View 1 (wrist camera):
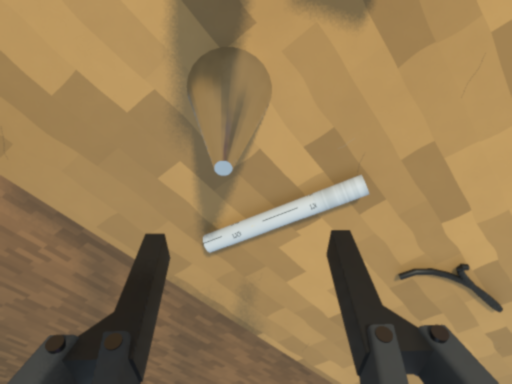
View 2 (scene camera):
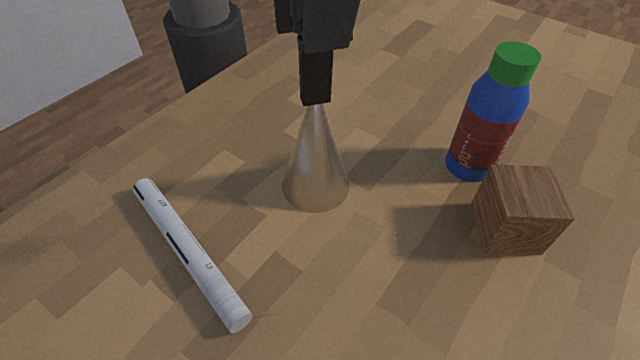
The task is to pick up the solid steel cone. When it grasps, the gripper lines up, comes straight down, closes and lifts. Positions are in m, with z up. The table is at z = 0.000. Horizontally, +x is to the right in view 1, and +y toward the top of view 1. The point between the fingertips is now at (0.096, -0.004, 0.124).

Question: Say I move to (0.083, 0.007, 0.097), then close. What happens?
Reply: The fingers miss it, and close on air.

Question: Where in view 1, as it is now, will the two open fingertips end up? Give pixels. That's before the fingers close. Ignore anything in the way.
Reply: (143, 180) and (288, 178)

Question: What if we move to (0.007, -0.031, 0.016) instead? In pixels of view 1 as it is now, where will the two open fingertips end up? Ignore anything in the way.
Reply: (69, 157) and (160, 155)

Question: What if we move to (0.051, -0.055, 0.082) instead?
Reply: (115, 254) and (223, 252)
